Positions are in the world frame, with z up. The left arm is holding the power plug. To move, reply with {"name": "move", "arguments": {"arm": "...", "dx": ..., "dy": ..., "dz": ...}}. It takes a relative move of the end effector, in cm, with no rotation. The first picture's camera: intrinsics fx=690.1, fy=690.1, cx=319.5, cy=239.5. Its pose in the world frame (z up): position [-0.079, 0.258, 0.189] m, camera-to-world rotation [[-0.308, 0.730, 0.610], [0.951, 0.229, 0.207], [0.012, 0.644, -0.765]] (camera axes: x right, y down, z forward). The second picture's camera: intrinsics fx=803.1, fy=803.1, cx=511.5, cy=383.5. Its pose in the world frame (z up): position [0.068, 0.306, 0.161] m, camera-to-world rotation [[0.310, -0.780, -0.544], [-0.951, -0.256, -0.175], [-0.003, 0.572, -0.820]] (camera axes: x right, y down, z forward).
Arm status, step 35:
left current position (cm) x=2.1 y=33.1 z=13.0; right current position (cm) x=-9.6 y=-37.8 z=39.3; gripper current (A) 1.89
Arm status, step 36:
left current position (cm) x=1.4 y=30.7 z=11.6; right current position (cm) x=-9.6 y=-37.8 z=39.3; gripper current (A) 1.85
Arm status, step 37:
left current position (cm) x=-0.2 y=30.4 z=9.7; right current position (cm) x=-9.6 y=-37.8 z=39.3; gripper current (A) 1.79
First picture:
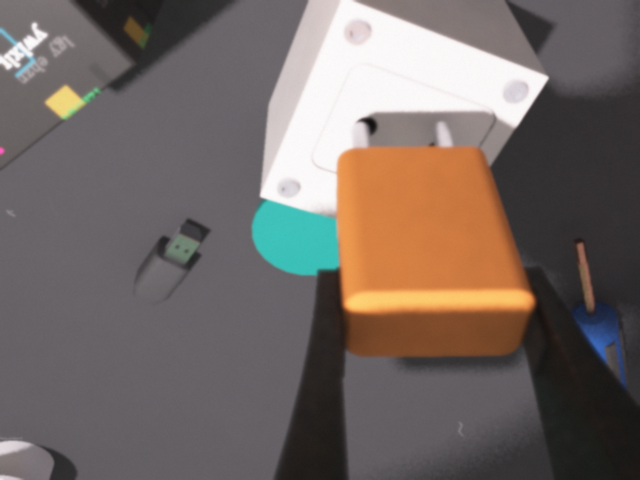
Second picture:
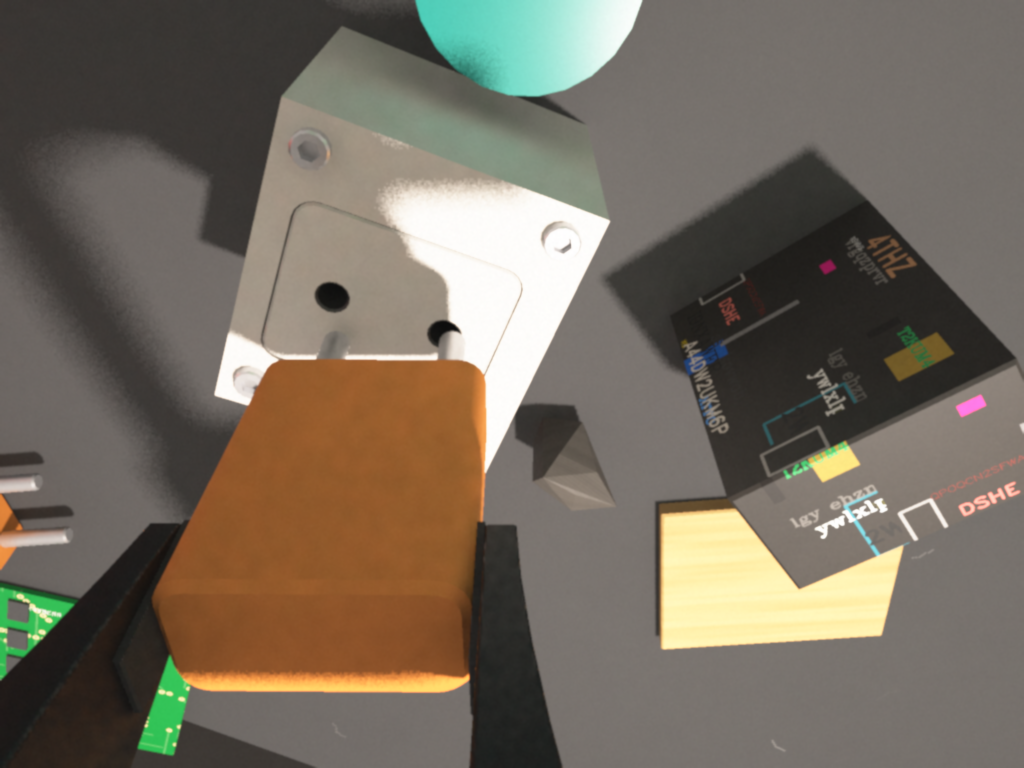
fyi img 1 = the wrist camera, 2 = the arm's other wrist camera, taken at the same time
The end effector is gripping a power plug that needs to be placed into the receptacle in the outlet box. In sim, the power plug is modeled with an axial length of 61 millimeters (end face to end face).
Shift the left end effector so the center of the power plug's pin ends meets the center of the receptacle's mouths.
{"name": "move", "arguments": {"arm": "left", "dx": 0.3, "dy": 0.2, "dz": -0.2}}
